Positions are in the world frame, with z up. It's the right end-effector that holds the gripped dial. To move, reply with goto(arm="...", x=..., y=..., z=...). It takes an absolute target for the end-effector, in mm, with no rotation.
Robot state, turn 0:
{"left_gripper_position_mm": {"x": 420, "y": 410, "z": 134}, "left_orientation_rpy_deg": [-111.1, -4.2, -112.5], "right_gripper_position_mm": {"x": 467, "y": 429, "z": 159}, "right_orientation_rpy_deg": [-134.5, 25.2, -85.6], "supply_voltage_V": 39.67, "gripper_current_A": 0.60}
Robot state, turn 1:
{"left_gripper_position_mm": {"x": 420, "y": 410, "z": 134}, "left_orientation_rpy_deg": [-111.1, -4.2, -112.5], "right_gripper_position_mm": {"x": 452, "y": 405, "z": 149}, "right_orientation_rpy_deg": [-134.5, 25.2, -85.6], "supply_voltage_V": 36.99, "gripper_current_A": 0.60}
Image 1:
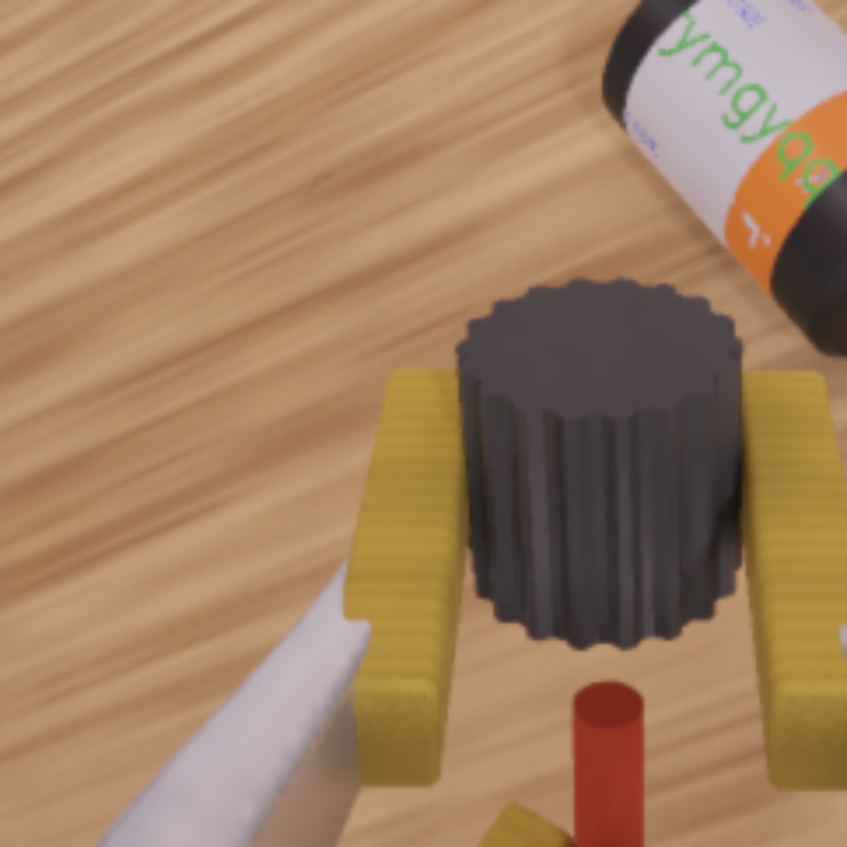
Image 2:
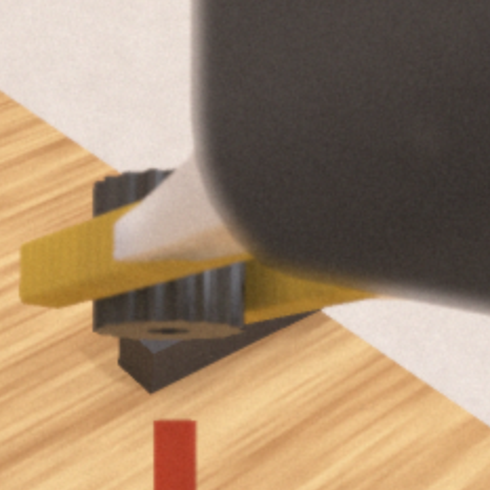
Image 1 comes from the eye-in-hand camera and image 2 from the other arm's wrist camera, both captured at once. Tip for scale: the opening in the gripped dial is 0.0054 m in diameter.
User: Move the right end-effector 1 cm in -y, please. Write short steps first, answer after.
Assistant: Now at {"x": 452, "y": 405, "z": 149}
Move by {"x": 0, "y": -10, "z": 0}
x: 452 + 0 = 452
y: 405 - 10 = 395
z: 149 + 0 = 149
Answer: goto(arm="right", x=452, y=395, z=149)
